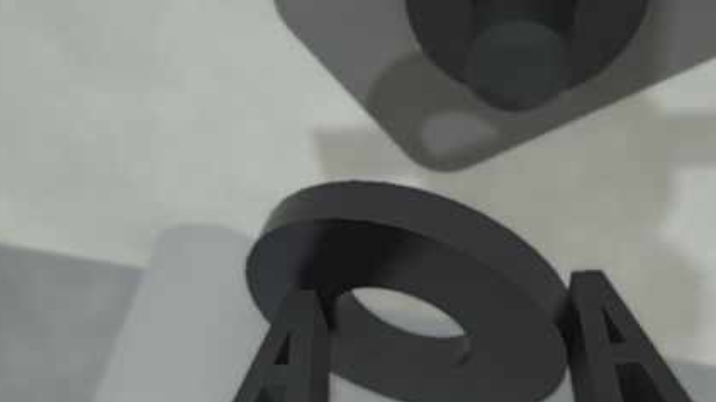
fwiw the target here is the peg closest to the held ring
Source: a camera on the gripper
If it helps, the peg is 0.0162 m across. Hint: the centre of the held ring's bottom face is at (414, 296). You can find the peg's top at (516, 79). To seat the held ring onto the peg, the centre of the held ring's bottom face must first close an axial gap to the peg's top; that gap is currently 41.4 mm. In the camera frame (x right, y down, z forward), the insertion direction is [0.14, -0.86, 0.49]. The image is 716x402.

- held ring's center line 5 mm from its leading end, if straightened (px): (408, 331)
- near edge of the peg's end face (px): (523, 43)

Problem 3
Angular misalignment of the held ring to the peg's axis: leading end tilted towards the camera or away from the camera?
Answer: towards

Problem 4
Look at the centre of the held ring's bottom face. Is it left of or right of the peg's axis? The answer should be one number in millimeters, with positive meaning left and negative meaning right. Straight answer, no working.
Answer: 10.0

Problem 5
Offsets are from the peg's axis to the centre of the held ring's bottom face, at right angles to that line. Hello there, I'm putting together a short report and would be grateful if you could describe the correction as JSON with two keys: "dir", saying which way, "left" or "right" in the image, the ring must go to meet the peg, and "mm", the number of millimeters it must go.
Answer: {"dir": "right", "mm": 10.0}

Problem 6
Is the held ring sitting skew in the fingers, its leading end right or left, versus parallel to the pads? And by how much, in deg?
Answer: right, 19.7°
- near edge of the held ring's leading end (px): (416, 185)

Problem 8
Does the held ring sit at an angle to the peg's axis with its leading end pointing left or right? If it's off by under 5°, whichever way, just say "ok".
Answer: right
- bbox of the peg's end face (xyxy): [476, 43, 558, 111]
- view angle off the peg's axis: 38.1°
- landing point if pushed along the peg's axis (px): (450, 72)
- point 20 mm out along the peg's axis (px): (508, 176)
